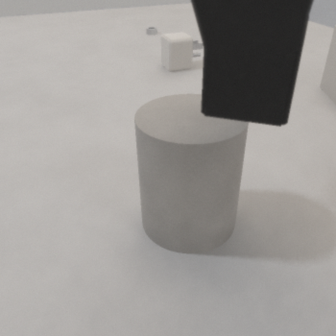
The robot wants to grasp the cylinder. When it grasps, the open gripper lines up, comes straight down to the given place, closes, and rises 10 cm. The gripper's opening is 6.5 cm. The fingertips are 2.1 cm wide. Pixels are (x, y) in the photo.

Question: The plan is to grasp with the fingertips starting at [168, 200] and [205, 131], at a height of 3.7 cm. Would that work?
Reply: Yes
